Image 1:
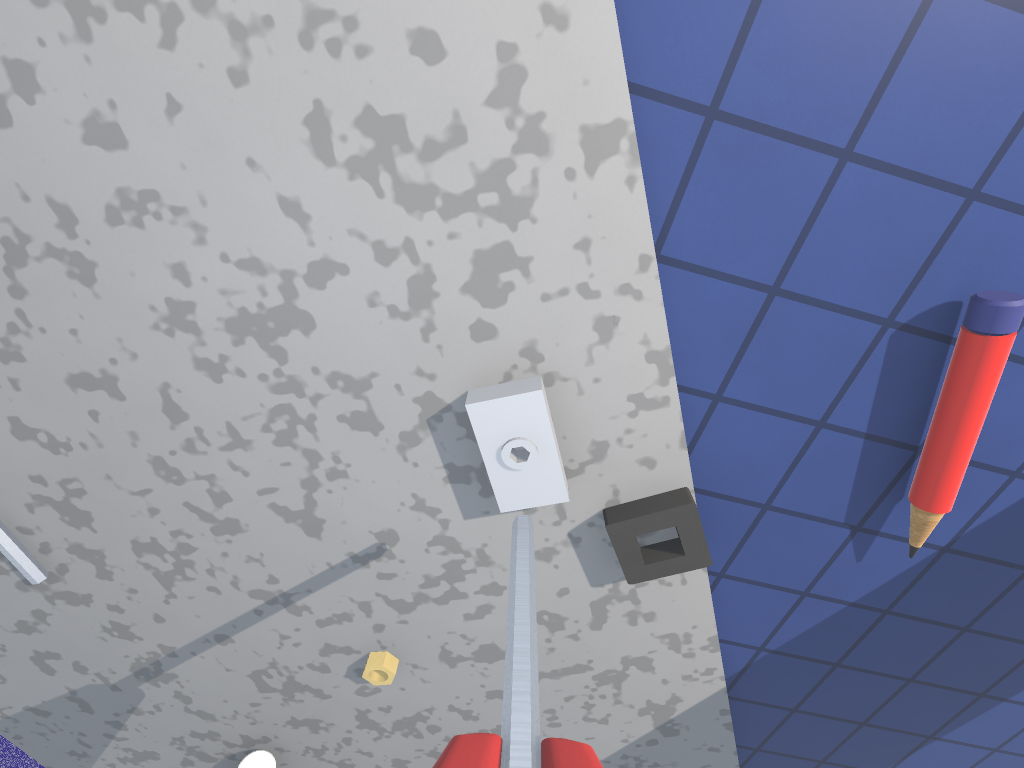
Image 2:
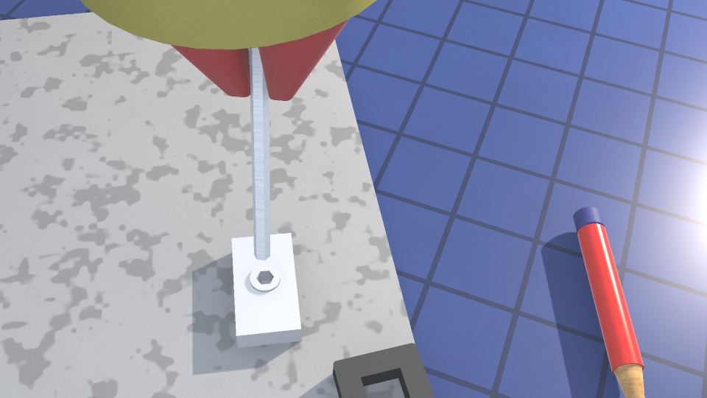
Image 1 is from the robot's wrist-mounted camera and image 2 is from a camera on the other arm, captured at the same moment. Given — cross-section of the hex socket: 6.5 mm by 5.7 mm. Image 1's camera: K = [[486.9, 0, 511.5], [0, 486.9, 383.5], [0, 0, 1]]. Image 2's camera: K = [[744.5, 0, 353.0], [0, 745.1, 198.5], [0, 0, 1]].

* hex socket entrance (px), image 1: [519, 454]
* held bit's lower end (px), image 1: [523, 522]
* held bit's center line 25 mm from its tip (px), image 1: [522, 580]
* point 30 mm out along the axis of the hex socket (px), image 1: [517, 526]
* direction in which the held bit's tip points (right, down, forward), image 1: [0.03, -0.22, 0.98]
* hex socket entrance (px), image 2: [265, 277]
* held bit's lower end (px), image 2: [262, 255]
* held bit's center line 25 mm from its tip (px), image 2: [261, 197]
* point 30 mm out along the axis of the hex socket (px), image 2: [259, 229]
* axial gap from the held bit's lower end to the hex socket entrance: 22.8 mm
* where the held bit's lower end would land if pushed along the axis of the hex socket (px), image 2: [266, 290]
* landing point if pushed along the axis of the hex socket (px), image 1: [523, 469]
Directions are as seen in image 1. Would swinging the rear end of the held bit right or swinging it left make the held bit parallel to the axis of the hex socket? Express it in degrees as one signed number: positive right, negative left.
0
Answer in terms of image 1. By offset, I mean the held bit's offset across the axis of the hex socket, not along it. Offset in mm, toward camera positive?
-5.5 mm
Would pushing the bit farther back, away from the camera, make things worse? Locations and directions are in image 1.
Yes
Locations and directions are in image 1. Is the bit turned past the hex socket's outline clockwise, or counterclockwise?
clockwise
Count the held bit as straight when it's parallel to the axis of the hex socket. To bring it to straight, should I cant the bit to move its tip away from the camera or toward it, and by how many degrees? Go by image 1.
Tip toward the camera, 15°
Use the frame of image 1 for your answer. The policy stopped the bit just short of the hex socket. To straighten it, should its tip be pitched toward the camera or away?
Its tip should be pitched toward the camera.
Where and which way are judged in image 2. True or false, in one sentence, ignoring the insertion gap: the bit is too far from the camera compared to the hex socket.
False, it is not too far from the camera.
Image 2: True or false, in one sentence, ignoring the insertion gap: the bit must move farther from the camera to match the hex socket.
True, it must move farther from the camera.
